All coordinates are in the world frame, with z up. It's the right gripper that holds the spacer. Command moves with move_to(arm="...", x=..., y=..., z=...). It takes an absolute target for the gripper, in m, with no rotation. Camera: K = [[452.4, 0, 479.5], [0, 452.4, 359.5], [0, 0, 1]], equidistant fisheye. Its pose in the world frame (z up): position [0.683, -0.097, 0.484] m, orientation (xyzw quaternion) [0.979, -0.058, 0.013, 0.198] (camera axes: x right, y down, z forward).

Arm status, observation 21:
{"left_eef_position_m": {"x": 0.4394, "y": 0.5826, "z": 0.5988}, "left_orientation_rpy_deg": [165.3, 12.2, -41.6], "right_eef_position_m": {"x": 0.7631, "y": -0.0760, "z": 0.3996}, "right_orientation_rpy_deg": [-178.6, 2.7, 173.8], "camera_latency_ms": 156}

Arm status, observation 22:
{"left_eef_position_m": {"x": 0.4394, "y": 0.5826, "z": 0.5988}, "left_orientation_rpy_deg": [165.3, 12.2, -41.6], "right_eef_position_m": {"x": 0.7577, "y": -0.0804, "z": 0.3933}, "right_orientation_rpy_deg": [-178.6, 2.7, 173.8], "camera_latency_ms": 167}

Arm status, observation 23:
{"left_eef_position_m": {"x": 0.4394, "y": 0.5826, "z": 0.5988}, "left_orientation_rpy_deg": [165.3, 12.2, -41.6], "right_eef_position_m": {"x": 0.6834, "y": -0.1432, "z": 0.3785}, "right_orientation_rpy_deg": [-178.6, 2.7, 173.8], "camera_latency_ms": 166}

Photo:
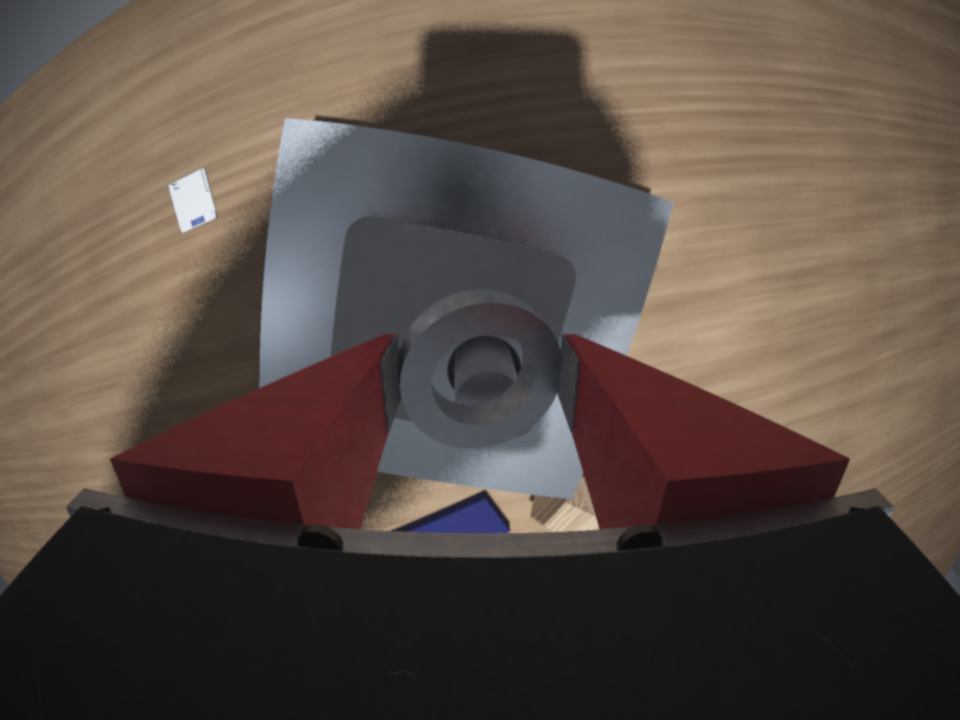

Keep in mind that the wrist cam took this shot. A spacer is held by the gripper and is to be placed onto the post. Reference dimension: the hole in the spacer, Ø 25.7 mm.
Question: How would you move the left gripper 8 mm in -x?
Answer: move_to(arm="left", x=0.4314, y=0.5826, z=0.5988)
